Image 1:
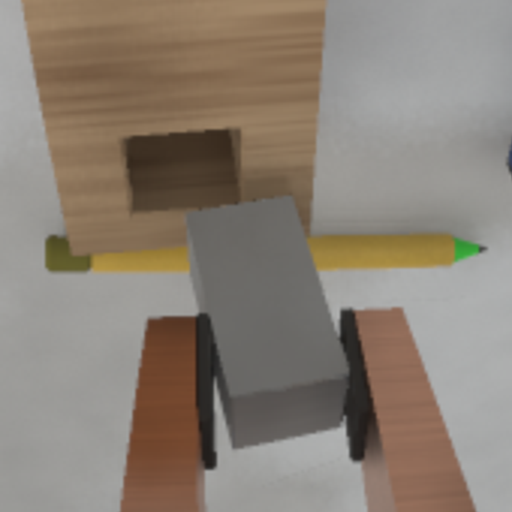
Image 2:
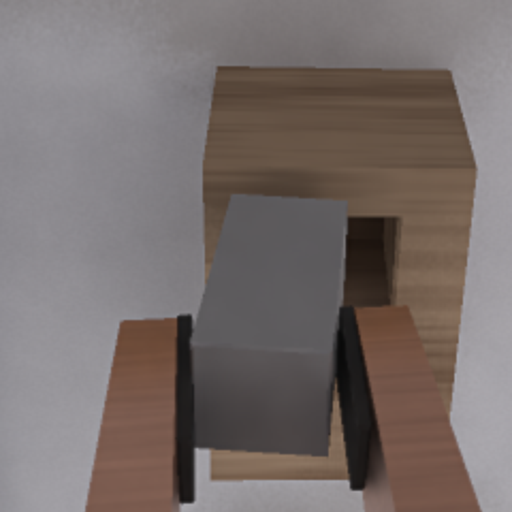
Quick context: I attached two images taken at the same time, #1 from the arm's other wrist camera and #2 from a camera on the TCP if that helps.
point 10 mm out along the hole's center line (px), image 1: [190, 225]
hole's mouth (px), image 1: [184, 174]
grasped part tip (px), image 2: [288, 244]
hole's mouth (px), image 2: [337, 265]
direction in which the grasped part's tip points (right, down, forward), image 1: [-0.29, -0.69, 0.67]
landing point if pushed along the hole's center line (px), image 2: [289, 220]
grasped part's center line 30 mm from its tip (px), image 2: [262, 391]
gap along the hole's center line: 5.9 mm
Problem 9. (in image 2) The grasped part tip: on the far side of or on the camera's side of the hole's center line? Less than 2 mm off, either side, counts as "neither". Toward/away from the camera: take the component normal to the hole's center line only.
camera's side
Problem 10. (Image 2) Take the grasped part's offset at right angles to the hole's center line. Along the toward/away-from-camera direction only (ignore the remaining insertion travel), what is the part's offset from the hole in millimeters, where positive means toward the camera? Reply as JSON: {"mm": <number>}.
{"mm": 8.7}
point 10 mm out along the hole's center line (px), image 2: [340, 309]
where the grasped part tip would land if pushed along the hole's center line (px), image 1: [234, 206]
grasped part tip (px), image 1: [238, 235]
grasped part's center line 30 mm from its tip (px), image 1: [286, 403]
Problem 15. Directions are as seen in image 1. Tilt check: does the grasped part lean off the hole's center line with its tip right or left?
left
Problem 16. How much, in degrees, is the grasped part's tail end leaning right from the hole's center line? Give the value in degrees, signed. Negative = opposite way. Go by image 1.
+5
